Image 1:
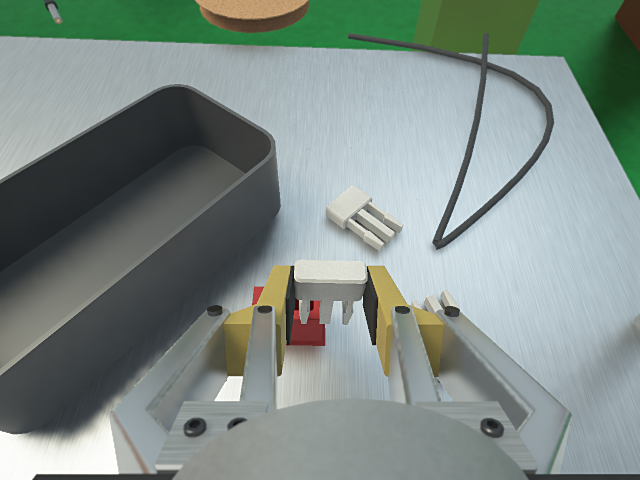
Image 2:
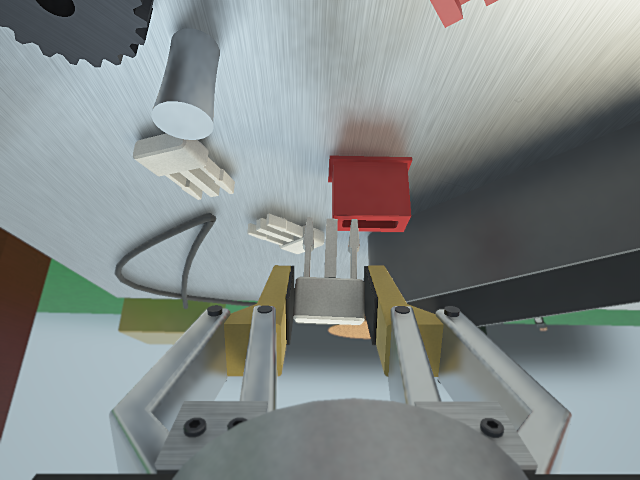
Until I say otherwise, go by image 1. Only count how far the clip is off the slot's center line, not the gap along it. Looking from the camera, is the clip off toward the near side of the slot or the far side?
Near side

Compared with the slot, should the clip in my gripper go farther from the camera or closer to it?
It should go farther from the camera.

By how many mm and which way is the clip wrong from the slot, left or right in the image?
17.7 mm right

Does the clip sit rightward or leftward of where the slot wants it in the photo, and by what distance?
Rightward, 17.7 mm
